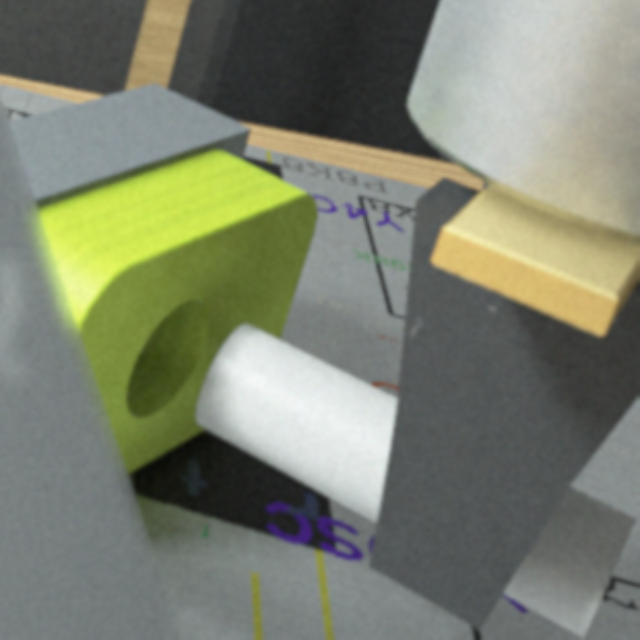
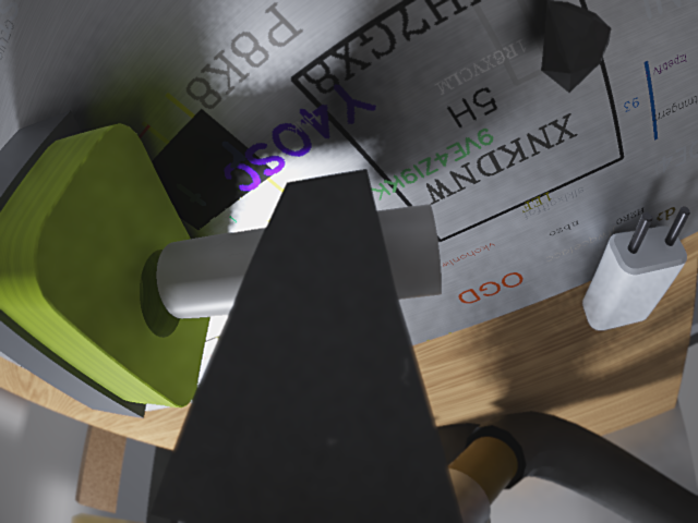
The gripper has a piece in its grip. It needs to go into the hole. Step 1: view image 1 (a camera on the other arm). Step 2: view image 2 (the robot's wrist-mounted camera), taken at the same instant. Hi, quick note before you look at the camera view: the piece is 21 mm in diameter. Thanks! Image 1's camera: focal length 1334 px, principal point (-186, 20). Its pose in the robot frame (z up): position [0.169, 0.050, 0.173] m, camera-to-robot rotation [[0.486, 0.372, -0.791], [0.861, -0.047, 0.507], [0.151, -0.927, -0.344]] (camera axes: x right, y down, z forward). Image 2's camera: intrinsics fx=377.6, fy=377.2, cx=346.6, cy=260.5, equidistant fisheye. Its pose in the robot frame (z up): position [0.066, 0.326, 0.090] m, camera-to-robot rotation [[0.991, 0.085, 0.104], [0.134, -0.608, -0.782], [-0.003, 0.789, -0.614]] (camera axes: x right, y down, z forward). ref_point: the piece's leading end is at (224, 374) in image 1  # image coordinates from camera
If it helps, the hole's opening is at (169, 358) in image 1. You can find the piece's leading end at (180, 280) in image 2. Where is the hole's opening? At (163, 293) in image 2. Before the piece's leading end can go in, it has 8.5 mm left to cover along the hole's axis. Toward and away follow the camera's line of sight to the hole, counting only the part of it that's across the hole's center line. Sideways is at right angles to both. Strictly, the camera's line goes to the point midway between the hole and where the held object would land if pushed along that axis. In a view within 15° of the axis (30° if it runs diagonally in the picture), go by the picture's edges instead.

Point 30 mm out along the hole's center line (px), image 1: (310, 448)
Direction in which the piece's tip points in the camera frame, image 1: [-0.74, -0.33, 0.58]
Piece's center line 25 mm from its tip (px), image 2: (262, 270)
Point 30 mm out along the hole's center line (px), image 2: (259, 292)
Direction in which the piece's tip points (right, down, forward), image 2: [-0.98, 0.12, 0.16]
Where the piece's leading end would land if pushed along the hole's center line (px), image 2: (154, 280)
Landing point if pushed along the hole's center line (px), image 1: (186, 351)
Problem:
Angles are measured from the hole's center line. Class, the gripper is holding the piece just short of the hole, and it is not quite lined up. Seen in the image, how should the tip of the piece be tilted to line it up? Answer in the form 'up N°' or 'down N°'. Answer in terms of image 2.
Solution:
up 4°
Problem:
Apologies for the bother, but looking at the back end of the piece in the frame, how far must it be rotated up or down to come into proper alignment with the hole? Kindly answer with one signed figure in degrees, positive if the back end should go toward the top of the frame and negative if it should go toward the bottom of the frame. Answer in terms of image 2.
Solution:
-4°
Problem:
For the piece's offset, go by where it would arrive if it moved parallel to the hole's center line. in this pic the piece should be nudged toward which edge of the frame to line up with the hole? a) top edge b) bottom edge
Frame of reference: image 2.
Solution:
b
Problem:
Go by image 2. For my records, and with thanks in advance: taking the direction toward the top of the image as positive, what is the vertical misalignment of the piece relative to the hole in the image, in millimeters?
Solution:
+3.8 mm
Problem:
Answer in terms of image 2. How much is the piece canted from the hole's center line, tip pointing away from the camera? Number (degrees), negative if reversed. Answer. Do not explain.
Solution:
7
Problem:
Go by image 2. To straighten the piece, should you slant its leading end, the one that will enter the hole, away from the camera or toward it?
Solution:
toward
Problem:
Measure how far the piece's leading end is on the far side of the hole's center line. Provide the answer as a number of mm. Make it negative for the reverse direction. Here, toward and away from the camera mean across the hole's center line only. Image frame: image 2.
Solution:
-4.9
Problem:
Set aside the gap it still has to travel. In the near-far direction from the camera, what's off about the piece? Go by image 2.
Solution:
It's too near the camera.
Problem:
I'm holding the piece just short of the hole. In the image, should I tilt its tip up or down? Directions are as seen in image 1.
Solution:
Up
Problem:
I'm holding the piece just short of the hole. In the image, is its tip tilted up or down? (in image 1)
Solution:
Down
